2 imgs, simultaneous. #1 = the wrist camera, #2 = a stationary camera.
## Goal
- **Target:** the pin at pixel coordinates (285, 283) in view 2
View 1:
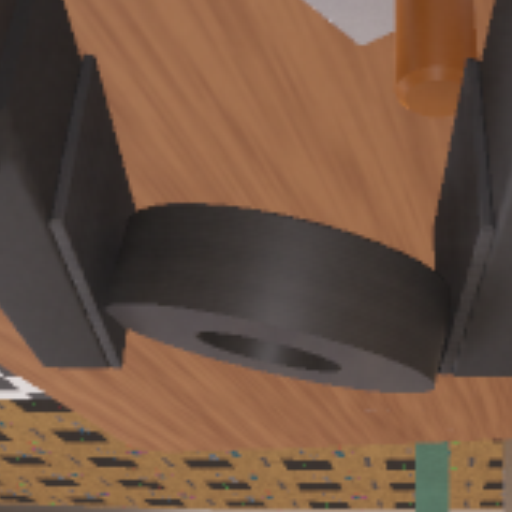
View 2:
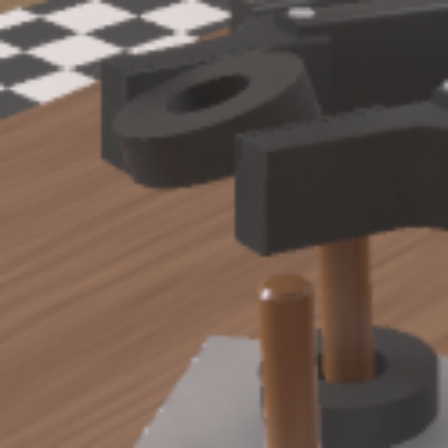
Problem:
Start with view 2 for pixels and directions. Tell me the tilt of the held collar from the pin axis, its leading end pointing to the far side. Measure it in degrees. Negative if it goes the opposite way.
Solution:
-3
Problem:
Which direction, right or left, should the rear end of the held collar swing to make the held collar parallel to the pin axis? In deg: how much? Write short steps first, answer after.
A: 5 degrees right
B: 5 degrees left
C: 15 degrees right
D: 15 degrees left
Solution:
Leading end at [226, 144]
10 mm back along its center line: [206, 90]
If it were straight, that would be at [222, 88]
The difference has a component of 16.3 px left
At about 6.16 px/mm, that's 16.3 / 6.16 = 2.6 mm
Its rear end leans asin(2.6 / 10) = 15° that way, so its leading end points right
Answer: C
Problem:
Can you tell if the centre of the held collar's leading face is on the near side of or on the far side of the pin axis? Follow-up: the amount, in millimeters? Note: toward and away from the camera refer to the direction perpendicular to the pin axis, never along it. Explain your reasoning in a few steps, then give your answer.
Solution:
View 2: leading end at [226, 144], pin at [285, 283]
View 1: leading end at [289, 261], pin at [437, 99]
Let g be the gap along the axis, d the offset away from view 2's camera, and s the offset to the right in view 2
s ≈ -8.3 mm
In view 2 it looks 23.4 mm out along the axis: 0.9 g + 0.43 d = 23.4
In view 1 it looks -15.0 mm across the axis (right is positive): -0.77 d + 0.64 s = -15.0
Solving: g = 20.0 mm, d = 12.6 mm
Answer: 12.6 mm to the far side
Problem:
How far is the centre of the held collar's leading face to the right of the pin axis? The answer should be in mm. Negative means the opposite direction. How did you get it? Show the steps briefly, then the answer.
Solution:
Leading end at [226, 144], pin at [285, 283]
Gap along the axis ≈ 20.0 mm
Pushed straight on, it lands at [233, 253]
Its miss has a component of 50.0 px left
Scale that way ≈ 6.03 px/mm
Offset = 50.0 / 6.03 = 8.3 mm
Answer: -8.3
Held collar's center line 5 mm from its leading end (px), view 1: [278, 310]
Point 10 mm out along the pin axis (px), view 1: [440, 178]
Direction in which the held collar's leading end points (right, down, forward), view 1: [0.22, -0.96, 0.15]
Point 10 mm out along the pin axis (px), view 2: [282, 228]
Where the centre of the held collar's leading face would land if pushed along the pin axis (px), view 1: [297, 95]
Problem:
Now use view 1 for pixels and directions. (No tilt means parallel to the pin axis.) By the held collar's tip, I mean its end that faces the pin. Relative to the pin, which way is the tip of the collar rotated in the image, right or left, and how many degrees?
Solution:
Right, 11 degrees
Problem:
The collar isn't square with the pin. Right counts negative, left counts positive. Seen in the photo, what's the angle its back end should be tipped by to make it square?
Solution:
-11°
